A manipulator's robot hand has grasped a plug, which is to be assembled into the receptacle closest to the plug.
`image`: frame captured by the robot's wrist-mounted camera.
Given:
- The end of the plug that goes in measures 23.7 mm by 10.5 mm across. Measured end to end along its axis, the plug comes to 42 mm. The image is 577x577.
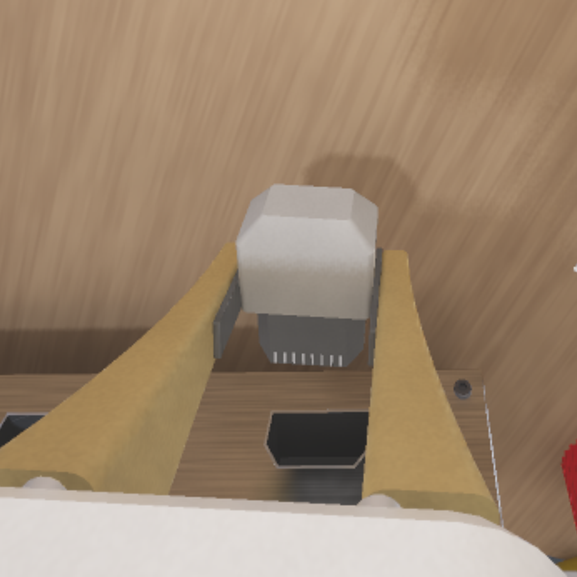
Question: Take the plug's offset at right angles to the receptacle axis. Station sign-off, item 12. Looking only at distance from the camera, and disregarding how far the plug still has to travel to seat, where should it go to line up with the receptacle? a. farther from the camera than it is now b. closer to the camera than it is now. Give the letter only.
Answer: b
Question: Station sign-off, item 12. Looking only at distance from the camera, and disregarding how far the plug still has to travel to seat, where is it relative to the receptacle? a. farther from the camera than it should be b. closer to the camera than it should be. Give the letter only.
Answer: a
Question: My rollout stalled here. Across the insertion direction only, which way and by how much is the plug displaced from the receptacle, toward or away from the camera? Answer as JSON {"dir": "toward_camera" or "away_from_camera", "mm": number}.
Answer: {"dir": "away_from_camera", "mm": 7.1}
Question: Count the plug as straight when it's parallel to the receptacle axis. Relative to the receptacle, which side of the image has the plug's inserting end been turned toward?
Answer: Left
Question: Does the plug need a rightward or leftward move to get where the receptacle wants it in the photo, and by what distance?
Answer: Leftward, 1.1 mm
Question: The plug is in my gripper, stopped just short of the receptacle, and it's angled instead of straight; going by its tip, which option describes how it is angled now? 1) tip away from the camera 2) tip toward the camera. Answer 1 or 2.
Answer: 1
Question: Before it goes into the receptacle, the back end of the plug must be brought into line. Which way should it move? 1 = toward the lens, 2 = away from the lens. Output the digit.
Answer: 2
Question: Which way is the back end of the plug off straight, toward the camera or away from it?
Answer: Toward the camera, by 3°.
